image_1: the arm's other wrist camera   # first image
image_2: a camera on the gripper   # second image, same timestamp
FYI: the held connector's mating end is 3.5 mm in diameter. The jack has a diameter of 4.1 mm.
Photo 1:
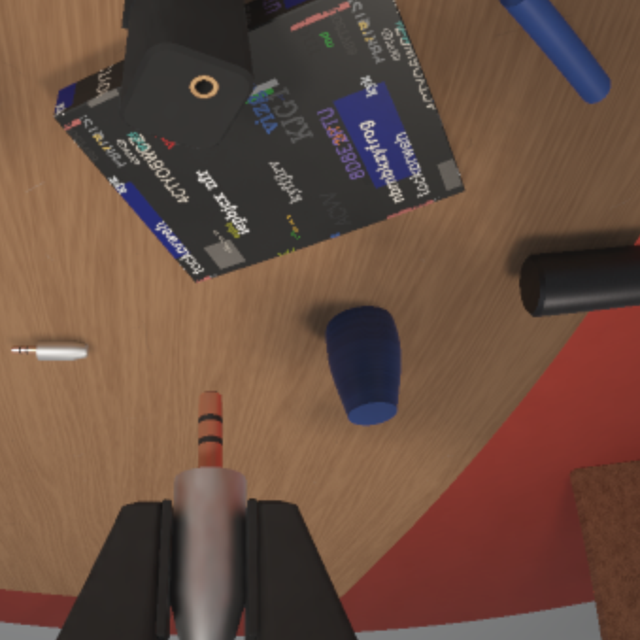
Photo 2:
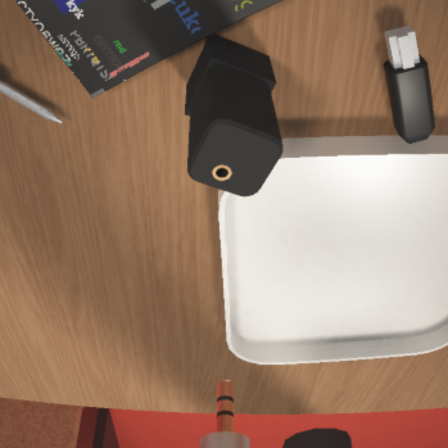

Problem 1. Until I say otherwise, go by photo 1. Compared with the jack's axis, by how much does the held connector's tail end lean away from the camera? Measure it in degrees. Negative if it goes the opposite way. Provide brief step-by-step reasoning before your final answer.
If it were straight, the held connector would be seen about 61° from end-on
It's seen about 62° from end-on
Its tail end leans 62 - 61 = 1° farther from the camera, so its leading end points closer to the camera
Final answer: +1
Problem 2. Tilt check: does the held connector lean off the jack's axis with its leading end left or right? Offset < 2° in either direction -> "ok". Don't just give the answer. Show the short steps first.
Leading end at [210, 394]
30 mm back along its center line: [208, 590]
If it were straight, that would be at [208, 589]
The difference has a component of 0.2 px left
At about 7.72 px/mm, that's 0.2 / 7.72 = 0.0 mm
Its tail end leans asin(0.0 / 30) = 0° that way
Final answer: ok
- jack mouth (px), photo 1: [204, 87]
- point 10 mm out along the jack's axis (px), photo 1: [204, 116]
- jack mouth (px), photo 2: [222, 172]
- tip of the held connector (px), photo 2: [225, 382]
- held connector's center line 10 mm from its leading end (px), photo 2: [225, 423]
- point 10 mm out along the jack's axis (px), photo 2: [222, 192]
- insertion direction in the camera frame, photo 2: [0.07, -0.70, 0.71]
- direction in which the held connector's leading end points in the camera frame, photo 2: [0.07, -0.69, 0.72]
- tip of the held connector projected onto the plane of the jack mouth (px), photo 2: [221, 173]
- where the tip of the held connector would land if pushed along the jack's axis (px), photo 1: [205, 86]
